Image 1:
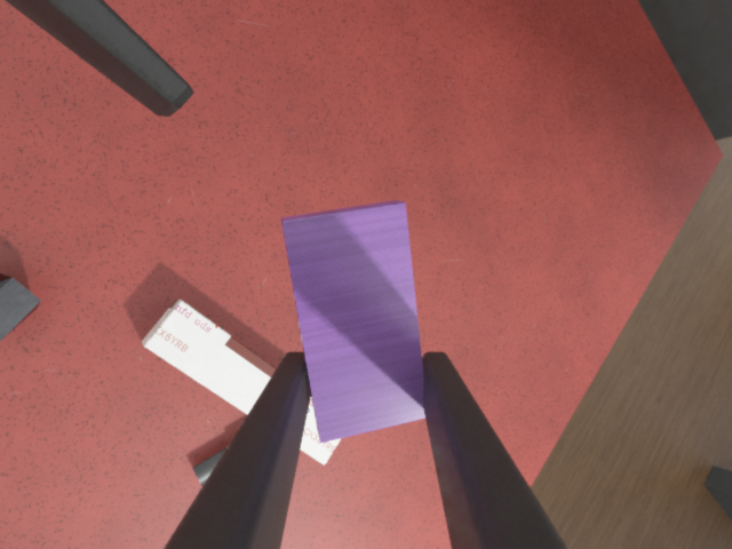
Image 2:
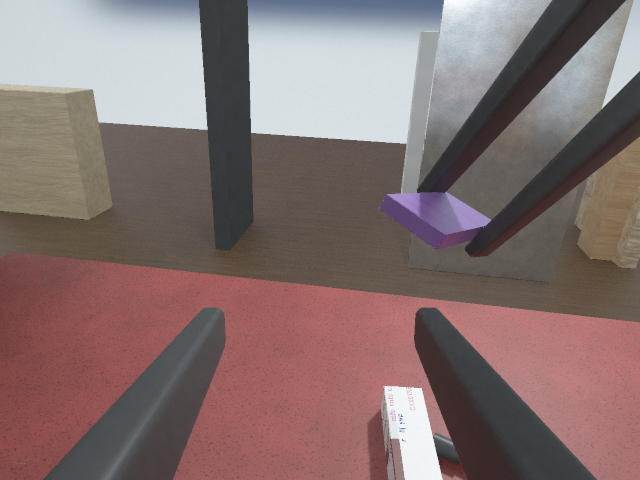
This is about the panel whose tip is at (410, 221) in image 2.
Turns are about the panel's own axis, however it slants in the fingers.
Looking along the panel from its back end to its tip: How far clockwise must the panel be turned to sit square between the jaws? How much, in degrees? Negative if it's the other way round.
-13
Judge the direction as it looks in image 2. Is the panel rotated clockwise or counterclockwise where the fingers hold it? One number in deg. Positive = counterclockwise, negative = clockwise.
+13
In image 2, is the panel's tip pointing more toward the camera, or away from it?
Toward
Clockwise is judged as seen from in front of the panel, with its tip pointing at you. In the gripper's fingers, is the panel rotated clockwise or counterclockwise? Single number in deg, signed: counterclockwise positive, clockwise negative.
+13
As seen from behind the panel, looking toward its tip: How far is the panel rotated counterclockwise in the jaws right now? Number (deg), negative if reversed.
-13
